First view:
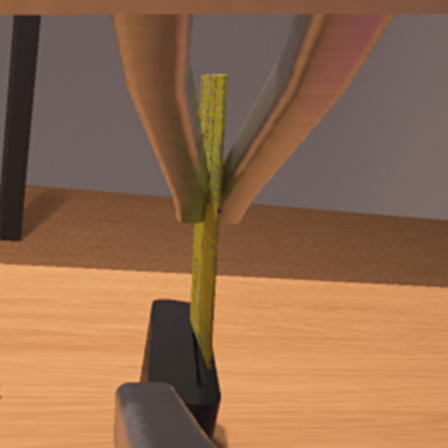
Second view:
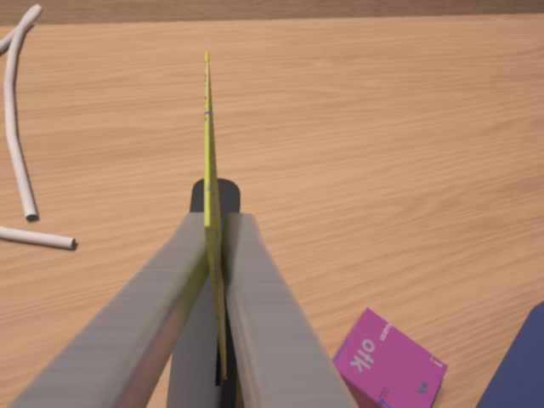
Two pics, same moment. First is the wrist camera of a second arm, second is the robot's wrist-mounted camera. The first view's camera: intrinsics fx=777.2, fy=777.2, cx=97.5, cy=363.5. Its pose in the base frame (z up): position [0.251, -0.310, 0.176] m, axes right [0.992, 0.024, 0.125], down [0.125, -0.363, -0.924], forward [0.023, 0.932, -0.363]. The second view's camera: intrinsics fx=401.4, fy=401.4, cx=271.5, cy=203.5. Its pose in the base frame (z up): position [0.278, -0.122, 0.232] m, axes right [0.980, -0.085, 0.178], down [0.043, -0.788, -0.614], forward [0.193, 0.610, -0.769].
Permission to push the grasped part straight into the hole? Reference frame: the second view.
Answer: No. Tilt the grasped part's top 7 deg right, pivoting on its leading end. Turn it 4 deg clockwise, as seen from its top. Then guide it straight in.
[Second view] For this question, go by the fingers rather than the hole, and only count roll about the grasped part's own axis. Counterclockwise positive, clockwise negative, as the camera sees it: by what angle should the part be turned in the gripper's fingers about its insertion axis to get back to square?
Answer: -4°
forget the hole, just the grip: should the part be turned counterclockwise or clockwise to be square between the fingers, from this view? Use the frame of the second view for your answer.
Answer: clockwise
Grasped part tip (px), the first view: [199, 342]
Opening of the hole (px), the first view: [196, 356]
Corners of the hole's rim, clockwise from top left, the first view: [192, 332], [195, 332], [202, 385], [198, 385]
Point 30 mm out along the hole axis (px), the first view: [212, 272]
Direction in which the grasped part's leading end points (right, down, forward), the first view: [0.00, 0.94, 0.34]
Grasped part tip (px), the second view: [222, 303]
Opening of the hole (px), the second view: [221, 309]
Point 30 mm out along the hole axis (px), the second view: [229, 271]
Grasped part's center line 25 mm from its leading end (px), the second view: [219, 269]
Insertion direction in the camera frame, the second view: [-0.18, 0.61, 0.77]
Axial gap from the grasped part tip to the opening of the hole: 5 mm
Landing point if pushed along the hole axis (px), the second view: [221, 309]
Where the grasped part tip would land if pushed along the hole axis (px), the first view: [196, 356]
